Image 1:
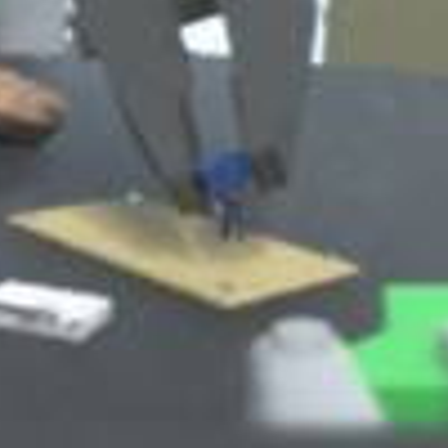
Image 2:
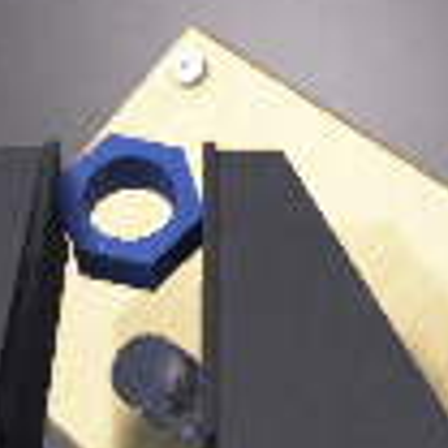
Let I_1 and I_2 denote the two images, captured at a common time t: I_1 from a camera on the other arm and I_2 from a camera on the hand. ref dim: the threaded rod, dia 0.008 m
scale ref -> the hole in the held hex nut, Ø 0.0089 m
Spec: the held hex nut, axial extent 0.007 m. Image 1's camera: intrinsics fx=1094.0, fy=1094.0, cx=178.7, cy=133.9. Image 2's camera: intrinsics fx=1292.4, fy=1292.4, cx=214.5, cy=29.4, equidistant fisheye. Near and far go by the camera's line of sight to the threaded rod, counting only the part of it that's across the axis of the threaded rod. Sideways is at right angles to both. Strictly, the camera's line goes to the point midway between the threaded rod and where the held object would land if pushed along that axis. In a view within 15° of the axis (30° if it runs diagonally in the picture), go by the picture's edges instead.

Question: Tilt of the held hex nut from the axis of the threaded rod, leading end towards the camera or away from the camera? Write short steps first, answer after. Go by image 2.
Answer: Leading end at (133, 228)
10 mm back along its center line: (127, 180)
If it were straight, that would be at (88, 186)
The difference has a component of 21.1 px towards the camera
At about 8.71 px/mm, that's 21.1 / 8.71 = 2.4 mm
Its back end leans asin(2.4 / 10) = 14° that way, so its leading end points away from the camera
Answer: away
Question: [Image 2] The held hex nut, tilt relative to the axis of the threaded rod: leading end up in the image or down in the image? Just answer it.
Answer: down
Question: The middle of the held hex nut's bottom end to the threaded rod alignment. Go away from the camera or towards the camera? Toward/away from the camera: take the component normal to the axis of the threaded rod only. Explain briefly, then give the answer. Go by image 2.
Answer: Image 2: leading end at (133, 228), threaded rod at (144, 369)
Image 1: leading end at (228, 184), threaded rod at (230, 188)
Let g be the gap along the axis, d the offset away from image 2's camera, and s the offset downward in image 2
s ≈ -10.0 mm
In image 2 it looks 9.0 mm out along the axis: 0.5 g + 0.86 d + 0.07 s = 9.0
In image 1 it looks 0.9 mm out along the axis: 0.98 g - 0.15 d + 0.16 s = 0.9
Solving: g = 3.9 mm, d = 9.0 mm
Answer: towards
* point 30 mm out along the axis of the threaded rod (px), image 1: (237, 78)
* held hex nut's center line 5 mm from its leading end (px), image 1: (222, 167)
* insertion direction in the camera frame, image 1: [-0.05, 0.98, 0.18]
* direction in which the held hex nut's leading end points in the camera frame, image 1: [0.32, 0.93, 0.17]
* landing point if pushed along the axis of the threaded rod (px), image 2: (149, 243)
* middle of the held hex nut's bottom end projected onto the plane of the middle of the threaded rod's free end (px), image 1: (228, 199)
